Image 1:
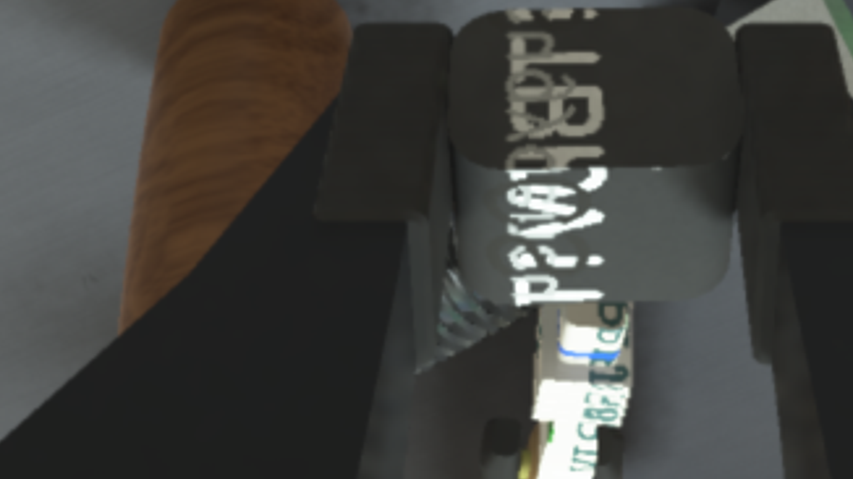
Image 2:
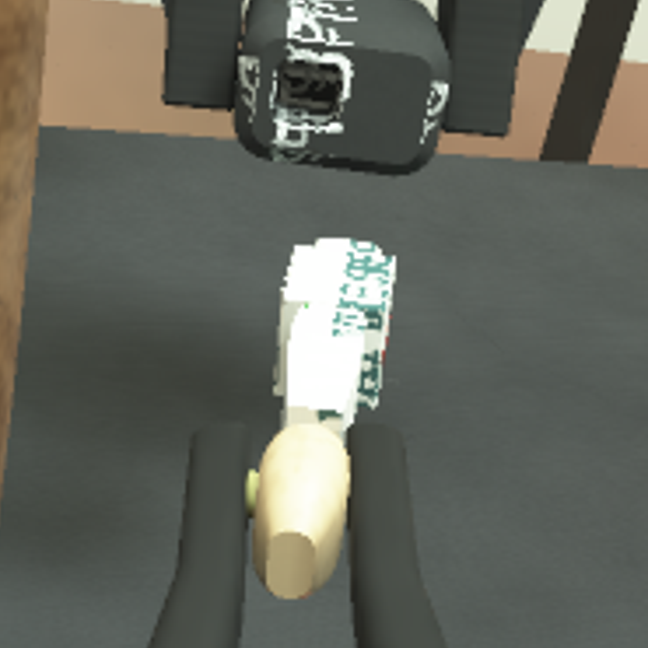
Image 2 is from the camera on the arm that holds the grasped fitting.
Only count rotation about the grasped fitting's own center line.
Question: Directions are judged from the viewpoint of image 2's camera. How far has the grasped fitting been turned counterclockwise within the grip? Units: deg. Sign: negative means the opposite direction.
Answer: -4.8
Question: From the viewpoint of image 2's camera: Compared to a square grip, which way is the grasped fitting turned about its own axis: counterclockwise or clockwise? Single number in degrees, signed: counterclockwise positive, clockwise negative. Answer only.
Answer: -4.8
